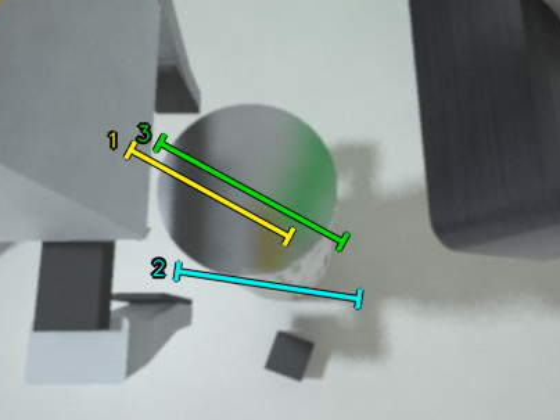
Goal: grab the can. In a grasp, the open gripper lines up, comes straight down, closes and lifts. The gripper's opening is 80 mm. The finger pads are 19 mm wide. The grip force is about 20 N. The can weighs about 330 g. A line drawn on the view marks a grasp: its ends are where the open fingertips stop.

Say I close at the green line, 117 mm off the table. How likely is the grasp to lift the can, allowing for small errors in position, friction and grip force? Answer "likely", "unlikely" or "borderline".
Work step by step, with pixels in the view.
Open fingertips: (159, 142) and (342, 242)
Way in: clear.
The fingers overlap it by 5 mm from their tips.
Width at the pads: 65 mm
Once gripped, the pads press on it head-on.
Weight: about 330 g
Center of mass: (268, 227), 1 mm horizontally from the middle of where it's gripped
The pads can hold that.
Answer: likely
